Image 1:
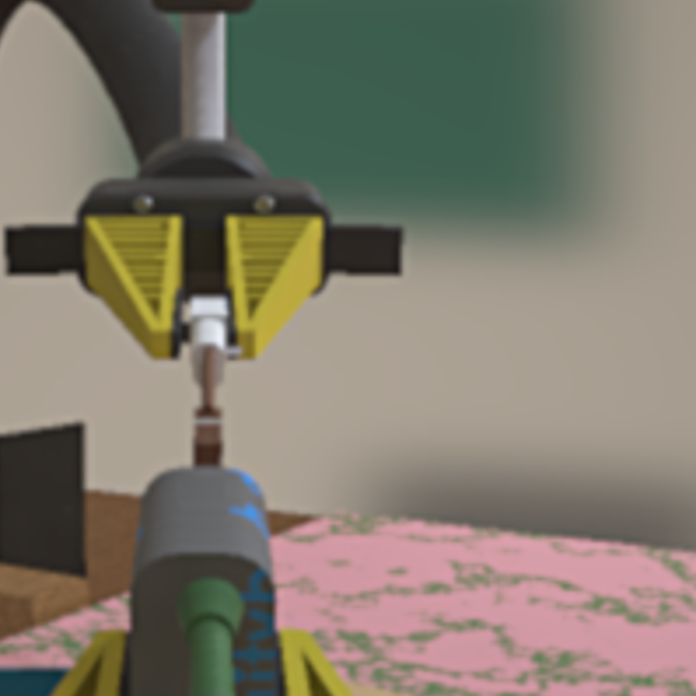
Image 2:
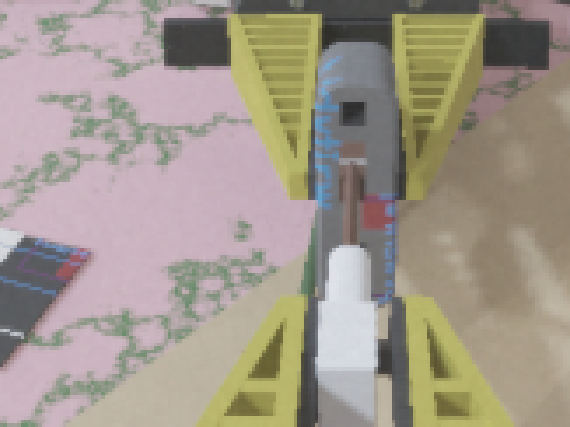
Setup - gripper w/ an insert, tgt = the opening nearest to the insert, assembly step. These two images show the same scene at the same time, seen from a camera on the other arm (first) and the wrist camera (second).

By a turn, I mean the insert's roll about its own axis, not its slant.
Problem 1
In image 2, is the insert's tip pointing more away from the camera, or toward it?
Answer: away
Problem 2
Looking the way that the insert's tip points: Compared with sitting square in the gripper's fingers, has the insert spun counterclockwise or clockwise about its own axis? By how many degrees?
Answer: 0°
